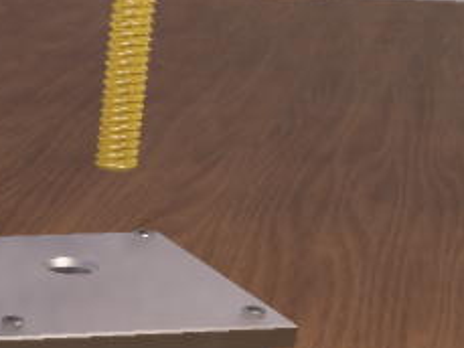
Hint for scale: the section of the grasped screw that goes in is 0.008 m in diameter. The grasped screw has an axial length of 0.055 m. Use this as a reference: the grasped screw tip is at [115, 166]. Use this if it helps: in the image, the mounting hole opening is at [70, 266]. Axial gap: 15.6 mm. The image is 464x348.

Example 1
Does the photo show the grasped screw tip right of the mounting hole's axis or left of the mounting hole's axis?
right
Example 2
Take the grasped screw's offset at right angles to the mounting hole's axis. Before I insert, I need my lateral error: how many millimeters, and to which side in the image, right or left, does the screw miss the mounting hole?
7 mm, right
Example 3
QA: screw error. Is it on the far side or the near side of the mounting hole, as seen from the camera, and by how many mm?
Far side, 14 mm
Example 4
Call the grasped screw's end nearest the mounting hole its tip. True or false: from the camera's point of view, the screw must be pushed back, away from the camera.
False
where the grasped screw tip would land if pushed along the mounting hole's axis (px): [106, 248]
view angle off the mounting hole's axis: 75 degrees
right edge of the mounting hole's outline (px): [93, 267]
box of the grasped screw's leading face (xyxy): [95, 162, 136, 171]
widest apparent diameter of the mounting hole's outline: 46 px
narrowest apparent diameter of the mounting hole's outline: 12 px
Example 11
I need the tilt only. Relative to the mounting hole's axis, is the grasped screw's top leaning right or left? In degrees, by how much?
0 degrees
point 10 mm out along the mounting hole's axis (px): [75, 212]
